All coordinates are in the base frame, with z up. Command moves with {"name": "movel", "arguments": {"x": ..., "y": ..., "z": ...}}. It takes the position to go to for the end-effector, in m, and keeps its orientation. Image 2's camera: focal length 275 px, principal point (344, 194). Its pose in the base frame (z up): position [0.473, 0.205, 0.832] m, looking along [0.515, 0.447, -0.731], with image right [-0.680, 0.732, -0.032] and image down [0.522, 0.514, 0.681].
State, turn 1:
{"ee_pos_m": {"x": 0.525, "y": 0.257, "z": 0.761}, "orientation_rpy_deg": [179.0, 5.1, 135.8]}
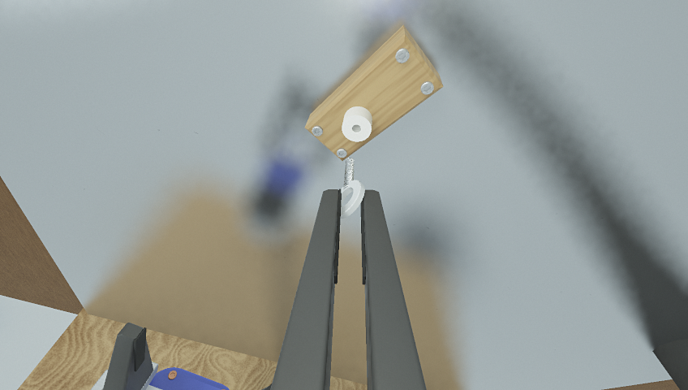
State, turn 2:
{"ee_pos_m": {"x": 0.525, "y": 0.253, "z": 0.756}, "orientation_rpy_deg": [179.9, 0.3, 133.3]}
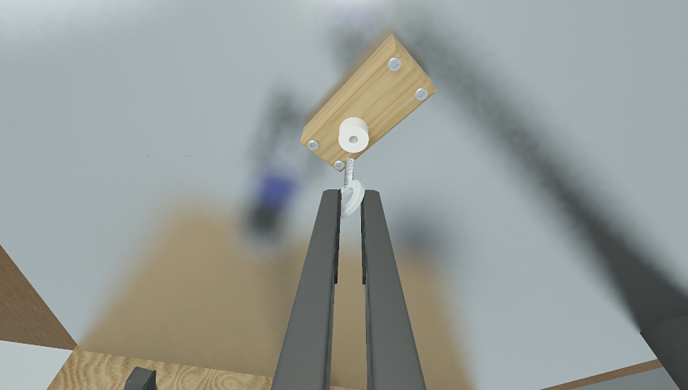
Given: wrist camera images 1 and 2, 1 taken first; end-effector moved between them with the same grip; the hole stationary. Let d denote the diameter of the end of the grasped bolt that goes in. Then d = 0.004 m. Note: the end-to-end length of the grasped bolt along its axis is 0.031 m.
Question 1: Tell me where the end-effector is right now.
{"x": 0.525, "y": 0.253, "z": 0.756}
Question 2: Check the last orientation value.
[179.9, 0.3, 133.3]
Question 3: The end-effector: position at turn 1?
{"x": 0.525, "y": 0.257, "z": 0.761}
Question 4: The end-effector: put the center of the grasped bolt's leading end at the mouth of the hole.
{"name": "movel", "arguments": {"x": 0.525, "y": 0.255, "z": 0.737}}
